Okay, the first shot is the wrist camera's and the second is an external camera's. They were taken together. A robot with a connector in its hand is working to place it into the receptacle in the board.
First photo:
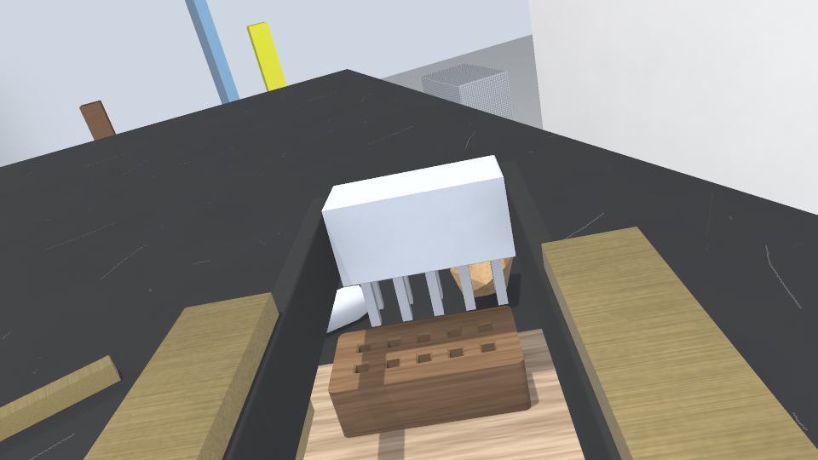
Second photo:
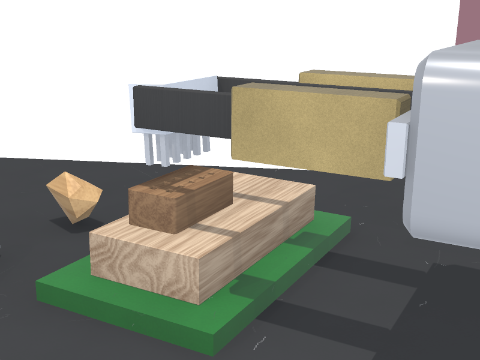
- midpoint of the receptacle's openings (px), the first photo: [424, 346]
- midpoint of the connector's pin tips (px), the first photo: [439, 304]
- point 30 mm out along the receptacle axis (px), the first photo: [398, 244]
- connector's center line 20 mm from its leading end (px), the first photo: [423, 234]
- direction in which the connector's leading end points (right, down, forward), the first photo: [0.20, 0.91, 0.37]
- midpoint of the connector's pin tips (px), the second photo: [179, 157]
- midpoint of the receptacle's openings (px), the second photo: [183, 180]
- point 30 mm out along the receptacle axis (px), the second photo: [183, 110]
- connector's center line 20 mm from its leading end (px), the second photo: [176, 111]
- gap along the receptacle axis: 7.9 mm
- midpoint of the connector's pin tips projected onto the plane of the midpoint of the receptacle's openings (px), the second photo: [179, 175]
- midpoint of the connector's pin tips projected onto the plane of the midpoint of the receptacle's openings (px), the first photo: [444, 329]

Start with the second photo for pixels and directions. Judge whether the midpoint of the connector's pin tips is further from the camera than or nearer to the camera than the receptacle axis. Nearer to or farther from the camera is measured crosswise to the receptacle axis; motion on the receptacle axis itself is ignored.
further

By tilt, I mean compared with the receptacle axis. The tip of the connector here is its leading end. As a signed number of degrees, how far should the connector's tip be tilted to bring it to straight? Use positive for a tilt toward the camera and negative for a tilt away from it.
-2°

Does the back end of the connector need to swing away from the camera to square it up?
No

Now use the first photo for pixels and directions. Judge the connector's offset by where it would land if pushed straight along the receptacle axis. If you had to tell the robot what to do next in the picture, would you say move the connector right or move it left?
I'd say move it left.

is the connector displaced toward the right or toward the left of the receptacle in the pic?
toward the right
